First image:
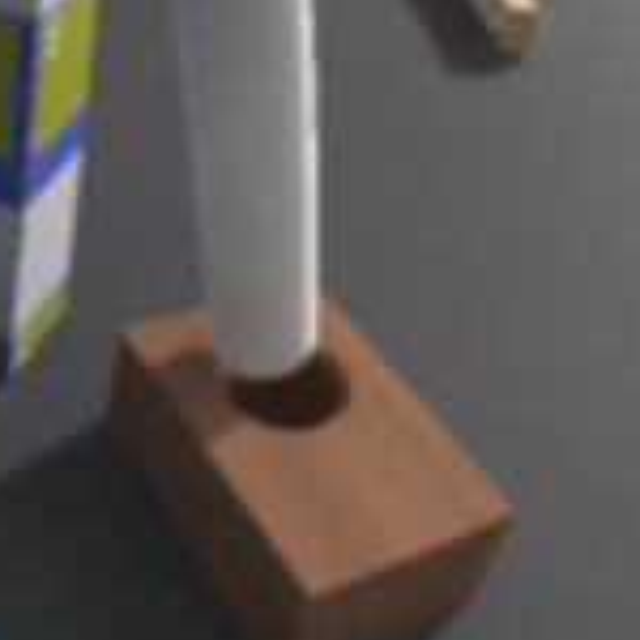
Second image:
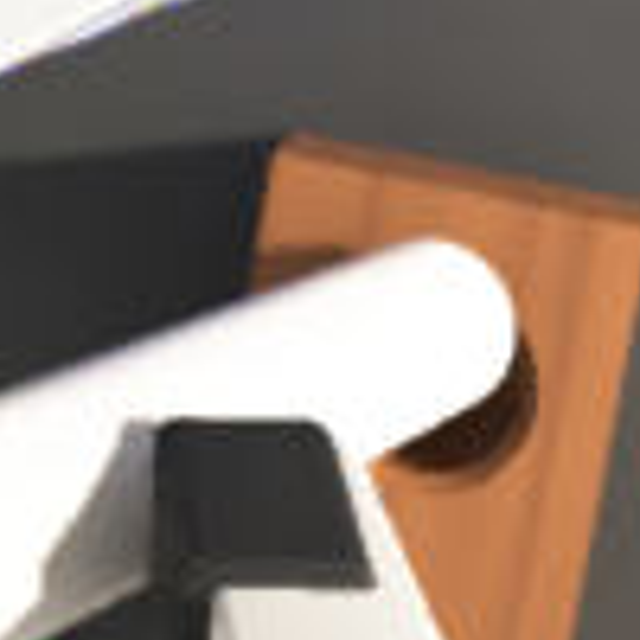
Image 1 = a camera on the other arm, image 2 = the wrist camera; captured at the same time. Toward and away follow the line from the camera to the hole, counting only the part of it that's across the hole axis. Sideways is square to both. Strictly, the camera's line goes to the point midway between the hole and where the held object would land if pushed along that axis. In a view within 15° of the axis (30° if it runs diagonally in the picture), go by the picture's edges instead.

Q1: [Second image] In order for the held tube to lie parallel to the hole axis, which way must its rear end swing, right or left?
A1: Right
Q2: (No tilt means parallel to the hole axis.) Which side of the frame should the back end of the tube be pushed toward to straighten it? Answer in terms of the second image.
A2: Right
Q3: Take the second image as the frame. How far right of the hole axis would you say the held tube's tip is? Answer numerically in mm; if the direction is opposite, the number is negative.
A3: +0.3
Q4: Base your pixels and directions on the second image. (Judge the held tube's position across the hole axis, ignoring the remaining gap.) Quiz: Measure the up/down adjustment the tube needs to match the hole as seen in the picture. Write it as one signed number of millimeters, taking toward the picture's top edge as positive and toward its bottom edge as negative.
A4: -5.8 mm
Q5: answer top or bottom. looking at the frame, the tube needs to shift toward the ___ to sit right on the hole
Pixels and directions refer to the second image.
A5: bottom
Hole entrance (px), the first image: [284, 381]
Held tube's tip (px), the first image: [262, 334]
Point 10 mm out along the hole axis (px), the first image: [300, 322]
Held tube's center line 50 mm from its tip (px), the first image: [243, 28]
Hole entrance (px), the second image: [426, 385]
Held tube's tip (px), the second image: [427, 324]
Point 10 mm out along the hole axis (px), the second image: [418, 410]
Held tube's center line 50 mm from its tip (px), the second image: [169, 444]
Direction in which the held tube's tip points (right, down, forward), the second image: [0.52, -0.04, 0.85]
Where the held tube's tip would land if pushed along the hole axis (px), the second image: [430, 317]
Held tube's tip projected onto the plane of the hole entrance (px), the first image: [257, 354]
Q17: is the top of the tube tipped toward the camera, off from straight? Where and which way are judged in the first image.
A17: yes
